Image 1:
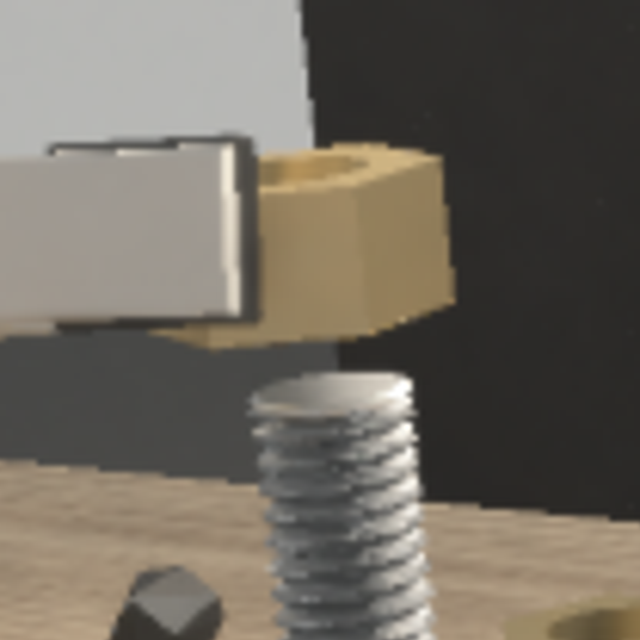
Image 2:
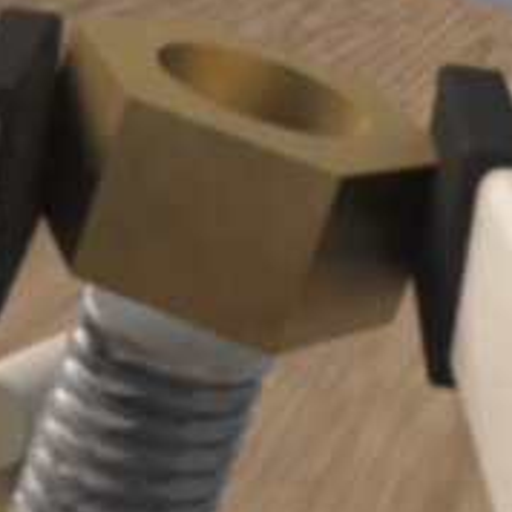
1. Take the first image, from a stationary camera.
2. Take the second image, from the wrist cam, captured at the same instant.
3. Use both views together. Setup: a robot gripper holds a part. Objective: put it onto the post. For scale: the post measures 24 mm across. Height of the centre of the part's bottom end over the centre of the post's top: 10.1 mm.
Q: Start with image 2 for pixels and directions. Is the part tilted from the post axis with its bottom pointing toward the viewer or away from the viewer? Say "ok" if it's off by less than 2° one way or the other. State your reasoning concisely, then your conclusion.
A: If it were straight, the part would be seen about 68° from end-on
It's seen about 68° from end-on
Its tail end leans 68 - 68 = 0°
So: ok
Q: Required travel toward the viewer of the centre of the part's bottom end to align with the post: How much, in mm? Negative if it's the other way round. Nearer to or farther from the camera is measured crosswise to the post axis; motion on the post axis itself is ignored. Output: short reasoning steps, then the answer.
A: Image 2: bottom at (204, 252), post at (180, 317)
Image 1: bottom at (299, 317), post at (329, 388)
Let g be the gap along the axis, d the offset away from image 2's camera, and s the offset to the right in image 2
s ≈ 0.2 mm
In image 2 it looks 7.7 mm out along the axis: 0.91 g + 0.42 d = 7.7
In image 1 it looks -3.2 mm across the axis (right is positive): 0.85 d - 0.52 s = -3.2
Solving: g = 10.1 mm, d = -3.6 mm
So: -3.6
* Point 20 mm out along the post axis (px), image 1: (314, 247)
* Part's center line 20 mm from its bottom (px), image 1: (283, 174)
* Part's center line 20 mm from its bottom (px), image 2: (261, 90)
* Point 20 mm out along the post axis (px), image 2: (234, 163)
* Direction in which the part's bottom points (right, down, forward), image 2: [-0.31, 0.92, 0.23]
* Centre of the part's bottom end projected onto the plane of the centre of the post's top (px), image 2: (177, 331)
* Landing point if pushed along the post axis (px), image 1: (307, 388)
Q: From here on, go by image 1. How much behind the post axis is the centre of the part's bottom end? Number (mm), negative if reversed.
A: 1.8
